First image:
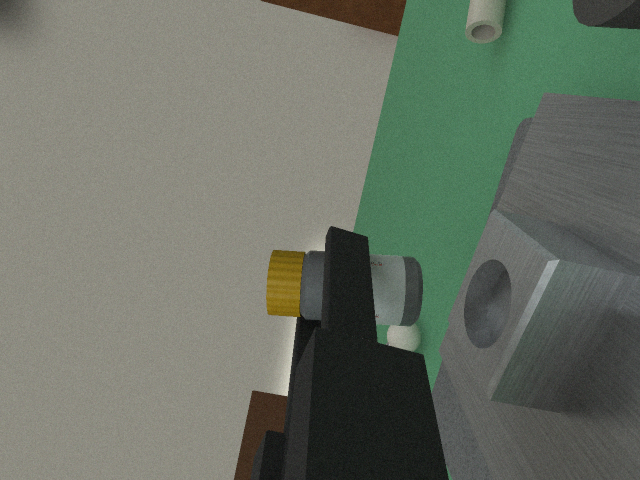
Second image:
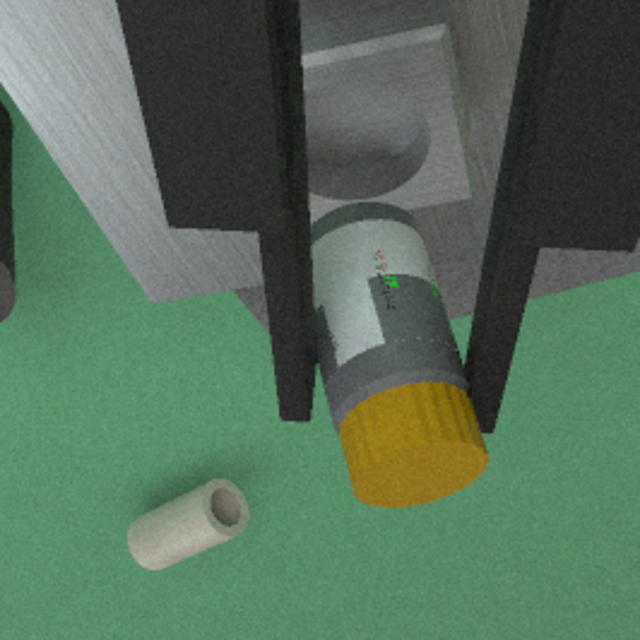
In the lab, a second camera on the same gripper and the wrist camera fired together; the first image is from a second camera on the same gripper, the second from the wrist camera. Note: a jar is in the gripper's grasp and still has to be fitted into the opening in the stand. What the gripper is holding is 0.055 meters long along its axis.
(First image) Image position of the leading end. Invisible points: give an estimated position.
(416, 291)
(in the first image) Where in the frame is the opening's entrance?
(485, 303)
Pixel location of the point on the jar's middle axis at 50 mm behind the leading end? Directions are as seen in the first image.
(285, 282)
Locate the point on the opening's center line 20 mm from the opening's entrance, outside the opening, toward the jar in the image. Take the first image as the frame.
(436, 293)
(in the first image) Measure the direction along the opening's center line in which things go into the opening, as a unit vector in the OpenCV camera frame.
[0.98, 0.20, 0.09]
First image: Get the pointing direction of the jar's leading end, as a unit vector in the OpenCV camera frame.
[1.00, 0.06, -0.03]
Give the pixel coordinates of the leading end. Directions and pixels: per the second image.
(354, 239)
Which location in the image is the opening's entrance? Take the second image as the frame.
(351, 145)
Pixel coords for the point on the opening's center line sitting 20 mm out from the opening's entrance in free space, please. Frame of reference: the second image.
(354, 214)
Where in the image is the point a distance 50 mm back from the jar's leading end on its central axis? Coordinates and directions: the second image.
(414, 451)
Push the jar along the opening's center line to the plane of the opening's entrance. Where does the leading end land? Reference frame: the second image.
(351, 140)
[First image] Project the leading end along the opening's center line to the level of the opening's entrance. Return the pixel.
(486, 305)
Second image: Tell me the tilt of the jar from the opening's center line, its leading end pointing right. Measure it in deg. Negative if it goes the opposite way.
-11
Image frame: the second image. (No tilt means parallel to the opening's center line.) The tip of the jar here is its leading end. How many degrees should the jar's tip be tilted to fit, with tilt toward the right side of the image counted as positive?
11°
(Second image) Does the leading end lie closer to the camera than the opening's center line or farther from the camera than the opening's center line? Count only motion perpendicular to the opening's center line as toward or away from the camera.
Closer
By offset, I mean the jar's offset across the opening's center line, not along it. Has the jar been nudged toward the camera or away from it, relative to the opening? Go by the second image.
Toward it
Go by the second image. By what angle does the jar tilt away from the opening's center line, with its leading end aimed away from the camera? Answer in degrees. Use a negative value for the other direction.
-1
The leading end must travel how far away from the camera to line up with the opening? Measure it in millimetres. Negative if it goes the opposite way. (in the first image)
+1
